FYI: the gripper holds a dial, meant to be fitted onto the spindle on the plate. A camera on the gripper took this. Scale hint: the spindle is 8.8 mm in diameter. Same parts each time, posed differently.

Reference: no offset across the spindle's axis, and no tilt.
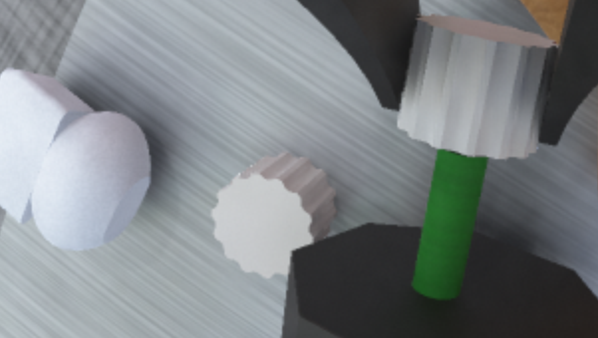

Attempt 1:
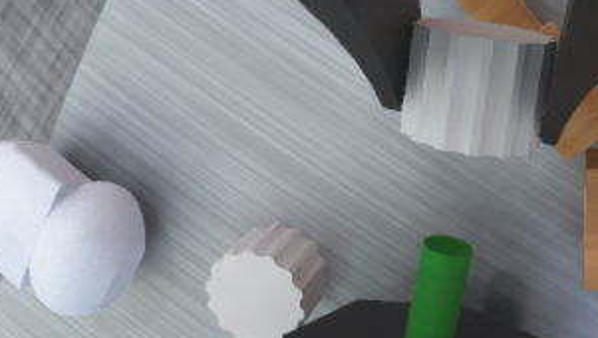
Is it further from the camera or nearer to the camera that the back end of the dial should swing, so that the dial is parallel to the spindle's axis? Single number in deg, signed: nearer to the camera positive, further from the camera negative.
0
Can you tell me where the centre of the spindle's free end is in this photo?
(447, 245)
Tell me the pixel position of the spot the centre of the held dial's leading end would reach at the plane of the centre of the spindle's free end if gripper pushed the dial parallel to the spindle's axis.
(448, 241)
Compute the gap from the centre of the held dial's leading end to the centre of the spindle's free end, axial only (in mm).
20 mm

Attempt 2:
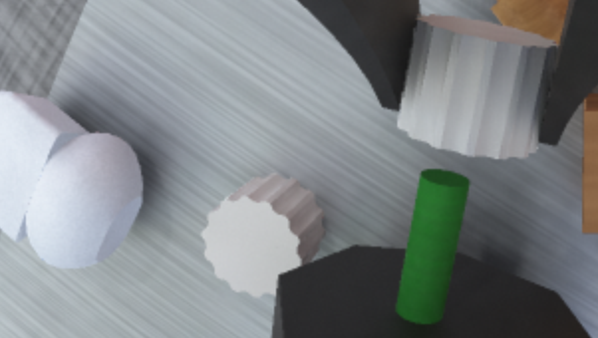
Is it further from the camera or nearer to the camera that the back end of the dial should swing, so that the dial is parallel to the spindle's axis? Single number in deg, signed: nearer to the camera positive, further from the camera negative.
0
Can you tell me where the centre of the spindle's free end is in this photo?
(445, 177)
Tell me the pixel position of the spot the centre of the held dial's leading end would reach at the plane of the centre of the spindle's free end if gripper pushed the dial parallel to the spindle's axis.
(457, 181)
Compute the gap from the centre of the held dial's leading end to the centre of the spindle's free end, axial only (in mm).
8 mm

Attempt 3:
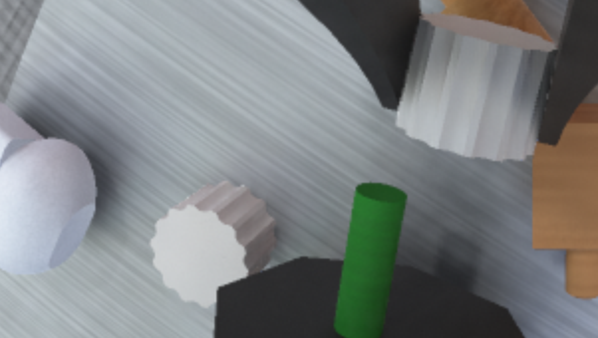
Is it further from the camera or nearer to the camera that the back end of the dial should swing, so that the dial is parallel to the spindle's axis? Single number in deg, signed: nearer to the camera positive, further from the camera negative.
-1
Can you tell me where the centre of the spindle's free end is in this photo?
(381, 192)
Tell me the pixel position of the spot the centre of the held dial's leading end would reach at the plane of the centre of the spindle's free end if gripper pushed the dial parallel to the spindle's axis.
(452, 196)
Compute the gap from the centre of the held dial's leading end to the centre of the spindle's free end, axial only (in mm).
11 mm

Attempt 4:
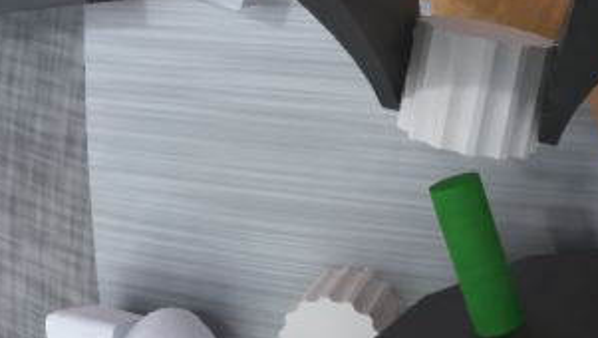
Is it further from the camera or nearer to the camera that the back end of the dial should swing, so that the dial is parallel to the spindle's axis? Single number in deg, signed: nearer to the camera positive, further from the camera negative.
-8
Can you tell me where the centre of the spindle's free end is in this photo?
(453, 181)
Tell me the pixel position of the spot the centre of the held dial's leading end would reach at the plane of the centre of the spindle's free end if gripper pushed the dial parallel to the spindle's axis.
(476, 167)
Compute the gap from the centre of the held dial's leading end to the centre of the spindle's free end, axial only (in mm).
6 mm

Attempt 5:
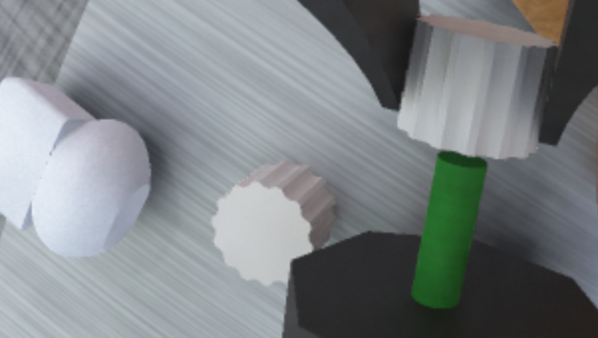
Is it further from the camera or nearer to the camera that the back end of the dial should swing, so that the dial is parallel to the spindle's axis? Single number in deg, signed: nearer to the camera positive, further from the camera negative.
0
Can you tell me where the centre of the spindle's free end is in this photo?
(462, 159)
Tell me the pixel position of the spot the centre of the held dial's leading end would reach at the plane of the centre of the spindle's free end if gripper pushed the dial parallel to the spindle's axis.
(462, 159)
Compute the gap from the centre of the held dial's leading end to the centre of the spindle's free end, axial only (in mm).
4 mm

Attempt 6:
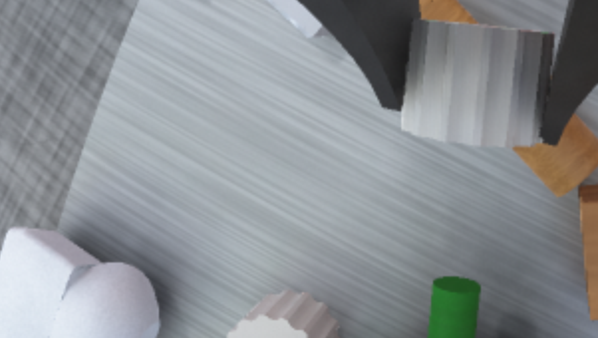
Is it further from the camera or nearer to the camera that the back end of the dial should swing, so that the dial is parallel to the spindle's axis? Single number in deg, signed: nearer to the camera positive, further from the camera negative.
0
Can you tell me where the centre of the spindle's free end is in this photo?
(456, 284)
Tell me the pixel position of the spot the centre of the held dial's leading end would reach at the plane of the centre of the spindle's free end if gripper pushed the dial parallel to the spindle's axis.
(455, 293)
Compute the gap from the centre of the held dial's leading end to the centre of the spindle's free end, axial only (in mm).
29 mm

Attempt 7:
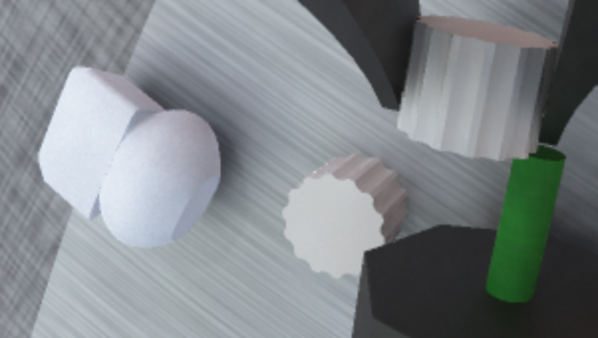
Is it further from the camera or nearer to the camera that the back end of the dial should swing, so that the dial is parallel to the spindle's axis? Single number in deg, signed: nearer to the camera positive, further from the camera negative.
0
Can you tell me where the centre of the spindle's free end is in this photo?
(540, 151)
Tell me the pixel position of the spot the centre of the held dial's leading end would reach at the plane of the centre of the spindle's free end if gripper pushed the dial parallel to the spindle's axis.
(466, 136)
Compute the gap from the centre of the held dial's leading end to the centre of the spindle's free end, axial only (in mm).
0 mm
